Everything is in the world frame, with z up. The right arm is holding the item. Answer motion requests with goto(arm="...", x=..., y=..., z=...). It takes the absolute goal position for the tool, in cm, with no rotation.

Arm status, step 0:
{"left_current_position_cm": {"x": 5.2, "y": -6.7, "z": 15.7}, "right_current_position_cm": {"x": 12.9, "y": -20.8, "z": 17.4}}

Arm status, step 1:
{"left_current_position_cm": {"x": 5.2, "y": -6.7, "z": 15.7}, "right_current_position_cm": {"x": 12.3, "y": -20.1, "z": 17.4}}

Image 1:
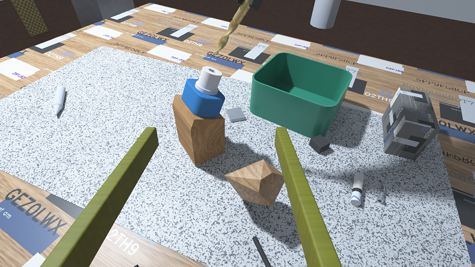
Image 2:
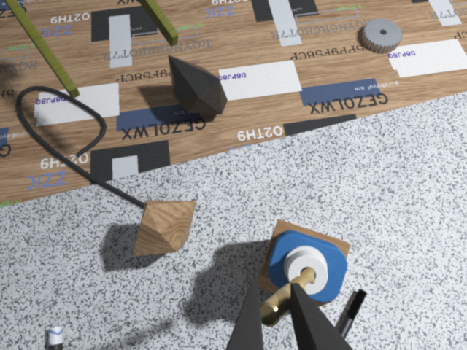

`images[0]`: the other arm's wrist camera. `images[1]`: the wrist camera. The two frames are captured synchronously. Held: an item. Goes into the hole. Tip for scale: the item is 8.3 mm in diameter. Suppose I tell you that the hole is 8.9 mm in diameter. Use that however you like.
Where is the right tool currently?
{"x": 12.3, "y": -20.1, "z": 17.4}
